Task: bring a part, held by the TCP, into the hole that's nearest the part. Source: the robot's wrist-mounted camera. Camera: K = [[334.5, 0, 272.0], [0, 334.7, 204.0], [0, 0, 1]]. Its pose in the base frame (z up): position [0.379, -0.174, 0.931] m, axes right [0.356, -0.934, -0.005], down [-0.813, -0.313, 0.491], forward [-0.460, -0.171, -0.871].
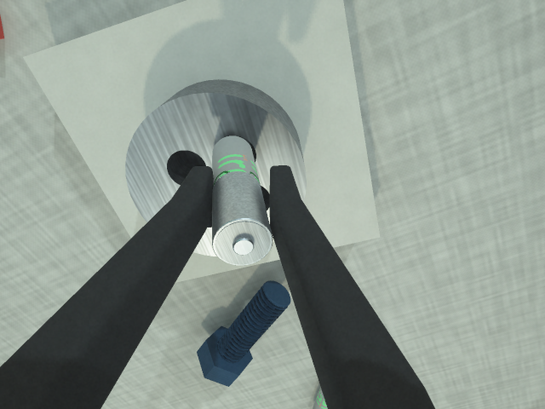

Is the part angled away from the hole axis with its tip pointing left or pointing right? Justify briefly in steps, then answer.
Tip at [232, 154]
50 mm back along its center line: [243, 244]
If it were straight, that would be at [208, 233]
The difference has a component of 36.2 px right
At about 4.36 px/mm, that's 36.2 / 4.36 = 8.3 mm
Its tail end leans asin(8.3 / 50) = 10° that way, so its tip points left
Final answer: Left

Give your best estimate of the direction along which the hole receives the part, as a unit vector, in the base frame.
[0.00, 0.00, -1.00]

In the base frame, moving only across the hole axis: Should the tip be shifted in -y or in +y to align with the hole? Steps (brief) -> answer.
Move right ≈ 1.3 mm, along [0.05, -1.00, 0.00]
Move away from the camera ≈ 0.7 mm, along [-1.00, -0.05, 0.00]
y: 1.3 × -1.0 + 0.7 × -0.05 = -1.3 mm
Final answer: -y

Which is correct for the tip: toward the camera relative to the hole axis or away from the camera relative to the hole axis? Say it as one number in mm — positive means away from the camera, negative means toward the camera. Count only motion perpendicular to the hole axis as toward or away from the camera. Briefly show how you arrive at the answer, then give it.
Tip at [232, 154], hole at [235, 155]
Gap along the axis ≈ 1.2 mm
Pushed straight in, it lands at [232, 153]
Its miss has a component of 1.7 px toward the camera
Scale that way ≈ 2.58 px/mm
Offset = 1.7 / 2.58 = 0.7 mm
Final answer: -0.7

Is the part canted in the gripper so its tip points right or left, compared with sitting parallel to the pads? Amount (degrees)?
Left, 9°

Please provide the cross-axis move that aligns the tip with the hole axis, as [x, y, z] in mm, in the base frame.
[-0.6, -1.3, 0.0]

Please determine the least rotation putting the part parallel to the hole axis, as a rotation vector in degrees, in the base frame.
[-10, 0, 0]

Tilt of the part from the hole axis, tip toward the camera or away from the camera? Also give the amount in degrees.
Toward, 1°
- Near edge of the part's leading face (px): [237, 136]
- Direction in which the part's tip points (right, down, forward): [-0.15, -0.54, 0.83]
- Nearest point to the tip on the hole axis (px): [235, 157]
